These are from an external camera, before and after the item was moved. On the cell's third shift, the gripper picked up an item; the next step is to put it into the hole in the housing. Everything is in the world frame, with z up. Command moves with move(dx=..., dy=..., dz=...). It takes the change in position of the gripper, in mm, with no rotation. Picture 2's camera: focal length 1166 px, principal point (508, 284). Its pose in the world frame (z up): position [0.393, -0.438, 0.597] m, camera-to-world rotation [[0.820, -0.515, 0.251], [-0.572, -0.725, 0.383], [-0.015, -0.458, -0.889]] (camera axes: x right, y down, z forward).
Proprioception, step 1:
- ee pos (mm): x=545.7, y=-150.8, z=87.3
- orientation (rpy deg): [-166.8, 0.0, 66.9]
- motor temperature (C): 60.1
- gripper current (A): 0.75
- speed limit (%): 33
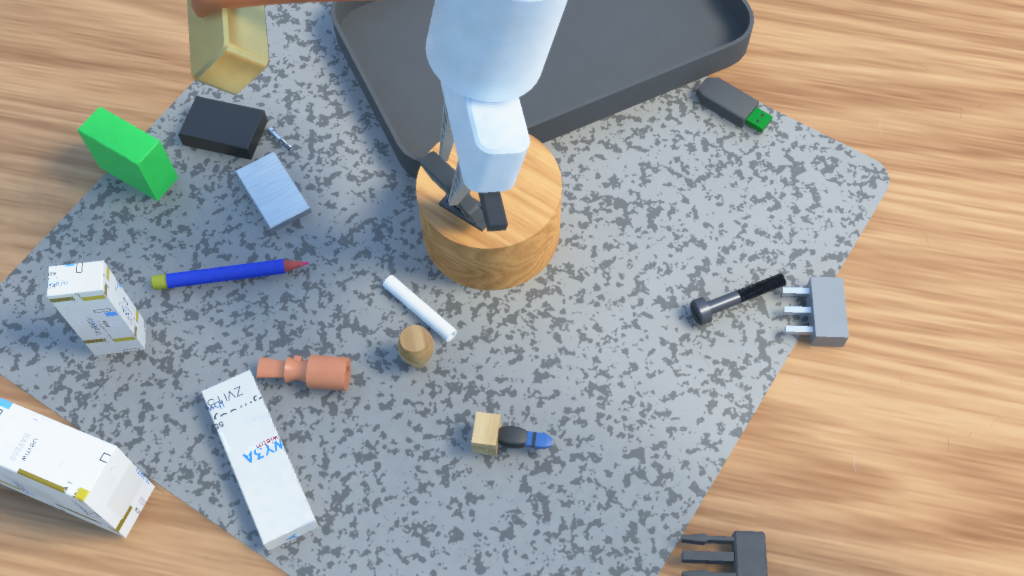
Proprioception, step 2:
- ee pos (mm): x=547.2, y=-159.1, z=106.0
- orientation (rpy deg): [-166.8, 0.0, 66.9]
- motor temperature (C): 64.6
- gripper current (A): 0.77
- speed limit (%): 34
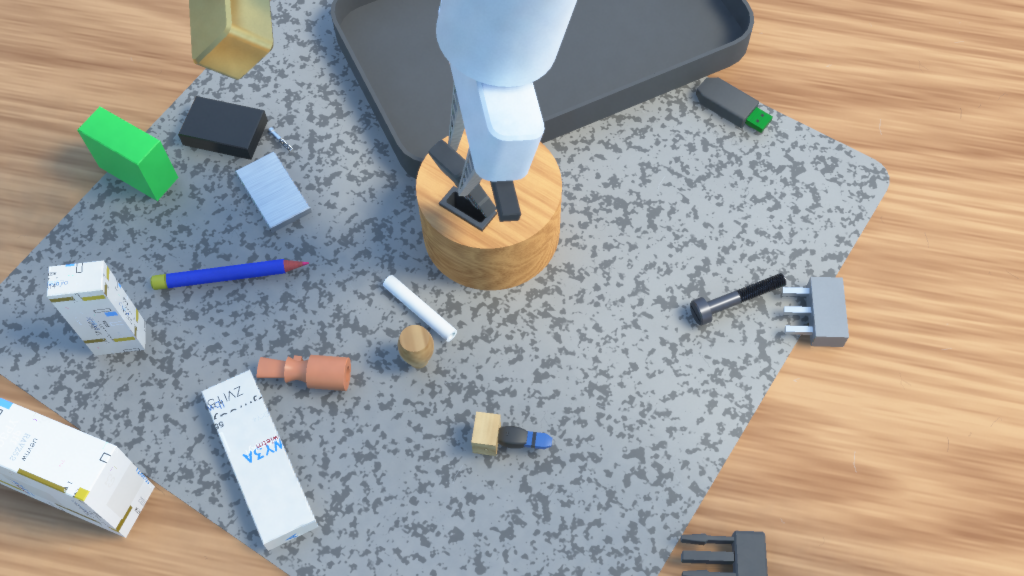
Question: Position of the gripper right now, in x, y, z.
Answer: x=547.2, y=-159.1, z=106.0
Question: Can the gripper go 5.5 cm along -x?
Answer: move(dx=-55.0, dy=0.0, dz=0.0)
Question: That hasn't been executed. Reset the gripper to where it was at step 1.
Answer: move(dx=-1.5, dy=8.3, dz=-18.7)
